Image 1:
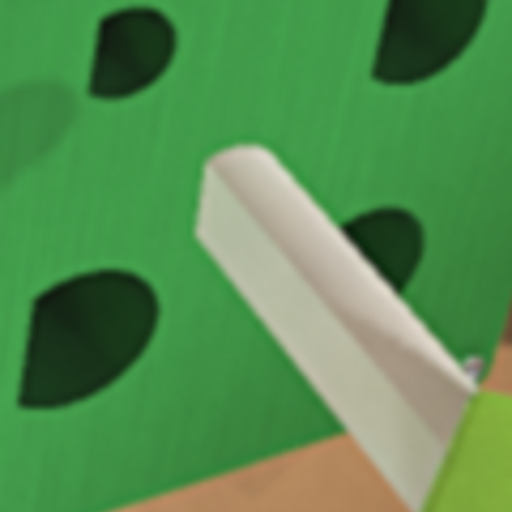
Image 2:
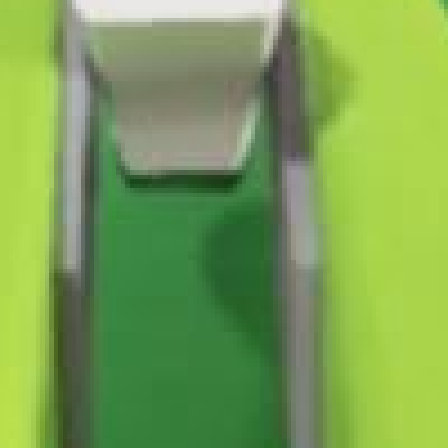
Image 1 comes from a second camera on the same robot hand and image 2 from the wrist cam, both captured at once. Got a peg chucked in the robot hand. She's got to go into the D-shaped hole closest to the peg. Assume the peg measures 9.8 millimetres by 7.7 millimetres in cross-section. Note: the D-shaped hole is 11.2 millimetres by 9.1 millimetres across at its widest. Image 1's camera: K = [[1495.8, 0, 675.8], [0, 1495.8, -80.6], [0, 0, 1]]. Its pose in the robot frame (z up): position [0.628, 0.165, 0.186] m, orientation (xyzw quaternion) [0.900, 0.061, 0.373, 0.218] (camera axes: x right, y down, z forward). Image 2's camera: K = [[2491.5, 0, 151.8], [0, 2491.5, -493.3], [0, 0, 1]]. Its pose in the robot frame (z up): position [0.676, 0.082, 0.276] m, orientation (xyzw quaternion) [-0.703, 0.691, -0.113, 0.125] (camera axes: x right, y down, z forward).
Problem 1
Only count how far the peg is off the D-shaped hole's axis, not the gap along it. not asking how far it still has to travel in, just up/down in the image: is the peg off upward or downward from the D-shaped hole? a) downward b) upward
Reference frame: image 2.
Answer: a
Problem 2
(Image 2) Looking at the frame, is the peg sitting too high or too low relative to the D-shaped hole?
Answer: Too low
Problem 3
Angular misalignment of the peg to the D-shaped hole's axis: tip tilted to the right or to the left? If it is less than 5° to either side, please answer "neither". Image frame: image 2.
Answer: neither
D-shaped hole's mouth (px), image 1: (125, 53)
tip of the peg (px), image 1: (229, 191)
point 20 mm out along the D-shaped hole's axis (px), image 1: (212, 156)
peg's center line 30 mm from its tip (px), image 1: (400, 398)
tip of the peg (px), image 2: (182, 132)
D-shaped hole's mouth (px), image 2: (182, 148)
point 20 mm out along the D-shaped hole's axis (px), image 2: (182, 125)
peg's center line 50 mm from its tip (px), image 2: (180, 47)
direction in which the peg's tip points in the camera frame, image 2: [0.01, 0.33, 0.94]
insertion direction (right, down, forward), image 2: [0.01, 0.33, 0.94]
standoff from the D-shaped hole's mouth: 25.7 mm
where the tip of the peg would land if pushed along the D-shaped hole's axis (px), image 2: (183, 161)
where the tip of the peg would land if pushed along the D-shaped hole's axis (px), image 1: (116, 55)
